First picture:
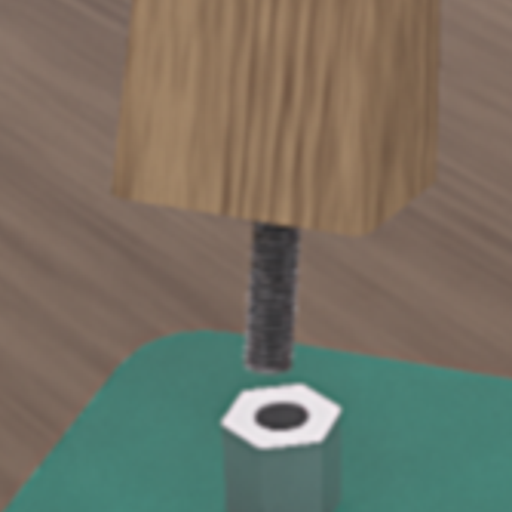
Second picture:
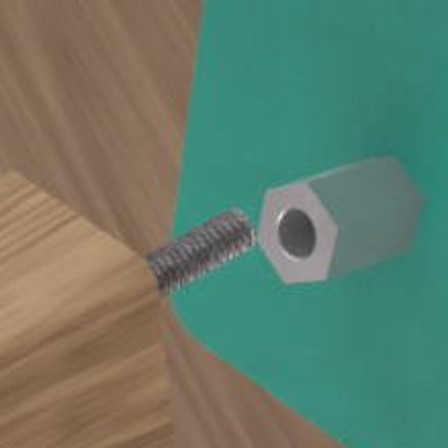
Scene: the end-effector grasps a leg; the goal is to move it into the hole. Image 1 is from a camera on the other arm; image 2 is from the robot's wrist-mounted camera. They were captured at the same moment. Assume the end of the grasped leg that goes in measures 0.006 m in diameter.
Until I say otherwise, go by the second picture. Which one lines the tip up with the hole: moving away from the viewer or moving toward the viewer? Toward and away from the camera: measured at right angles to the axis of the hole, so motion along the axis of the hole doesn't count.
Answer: Away
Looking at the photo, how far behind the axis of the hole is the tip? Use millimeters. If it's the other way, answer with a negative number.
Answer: -2
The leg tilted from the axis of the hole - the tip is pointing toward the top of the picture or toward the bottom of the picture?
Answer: Up
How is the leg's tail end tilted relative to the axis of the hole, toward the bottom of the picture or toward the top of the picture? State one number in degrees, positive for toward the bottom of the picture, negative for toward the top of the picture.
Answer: +10
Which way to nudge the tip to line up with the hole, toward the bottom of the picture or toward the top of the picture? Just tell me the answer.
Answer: Down
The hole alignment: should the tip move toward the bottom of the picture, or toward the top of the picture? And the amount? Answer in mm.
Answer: 3 mm down
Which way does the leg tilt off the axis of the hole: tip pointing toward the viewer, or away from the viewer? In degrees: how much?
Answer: 9 degrees toward
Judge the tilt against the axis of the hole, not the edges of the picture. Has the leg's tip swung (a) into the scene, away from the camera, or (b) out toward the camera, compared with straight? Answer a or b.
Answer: b
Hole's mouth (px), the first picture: (281, 415)
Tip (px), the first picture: (268, 366)
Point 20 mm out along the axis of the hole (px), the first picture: (276, 273)
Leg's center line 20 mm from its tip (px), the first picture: (278, 204)
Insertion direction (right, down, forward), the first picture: [-0.02, 0.85, 0.53]
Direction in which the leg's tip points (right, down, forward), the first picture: [-0.09, 0.94, 0.33]
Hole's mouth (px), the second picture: (295, 234)
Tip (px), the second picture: (241, 228)
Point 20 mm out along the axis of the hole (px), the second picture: (165, 277)
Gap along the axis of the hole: 9 mm
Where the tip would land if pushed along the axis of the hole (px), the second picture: (301, 208)
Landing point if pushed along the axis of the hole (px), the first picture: (270, 432)
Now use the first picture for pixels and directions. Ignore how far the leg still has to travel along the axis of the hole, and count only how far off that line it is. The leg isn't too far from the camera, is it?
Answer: No, it isn't.
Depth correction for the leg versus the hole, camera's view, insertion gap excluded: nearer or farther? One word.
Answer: farther
